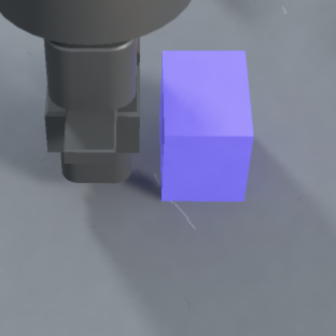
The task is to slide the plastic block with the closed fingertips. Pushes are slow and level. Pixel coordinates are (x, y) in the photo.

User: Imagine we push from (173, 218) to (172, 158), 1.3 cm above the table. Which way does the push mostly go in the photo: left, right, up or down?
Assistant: up

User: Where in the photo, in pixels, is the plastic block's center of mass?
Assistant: (203, 126)

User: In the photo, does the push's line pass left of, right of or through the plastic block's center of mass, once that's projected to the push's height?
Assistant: Left of it

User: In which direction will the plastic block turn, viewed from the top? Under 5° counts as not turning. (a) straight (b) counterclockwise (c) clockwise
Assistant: c
